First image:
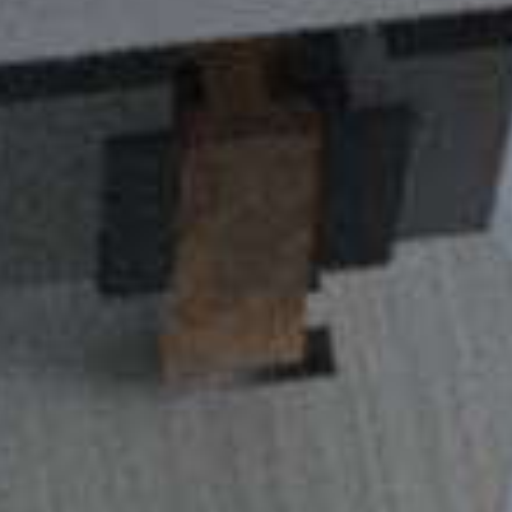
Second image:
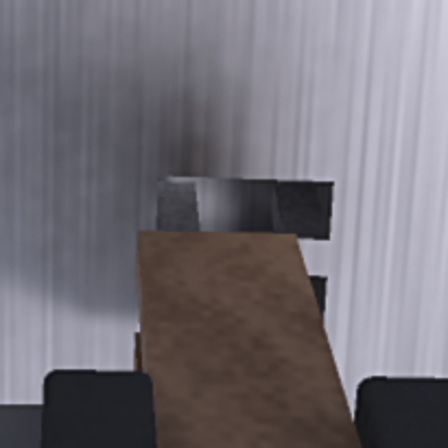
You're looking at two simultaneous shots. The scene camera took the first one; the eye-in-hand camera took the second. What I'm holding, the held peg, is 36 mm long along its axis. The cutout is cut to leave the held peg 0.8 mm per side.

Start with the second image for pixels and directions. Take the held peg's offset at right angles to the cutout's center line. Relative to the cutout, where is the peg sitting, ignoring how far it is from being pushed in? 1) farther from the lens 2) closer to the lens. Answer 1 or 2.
1
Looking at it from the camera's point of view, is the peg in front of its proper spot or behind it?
behind
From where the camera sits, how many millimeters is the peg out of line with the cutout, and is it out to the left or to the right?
3 mm, to the left
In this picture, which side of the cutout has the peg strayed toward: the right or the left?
It has strayed toward the left.
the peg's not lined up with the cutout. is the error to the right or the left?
to the left
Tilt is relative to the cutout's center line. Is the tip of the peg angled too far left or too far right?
Too far left
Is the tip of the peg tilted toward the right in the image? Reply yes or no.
no
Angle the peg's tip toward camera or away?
toward
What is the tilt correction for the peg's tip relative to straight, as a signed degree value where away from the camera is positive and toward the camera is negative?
-3.9°
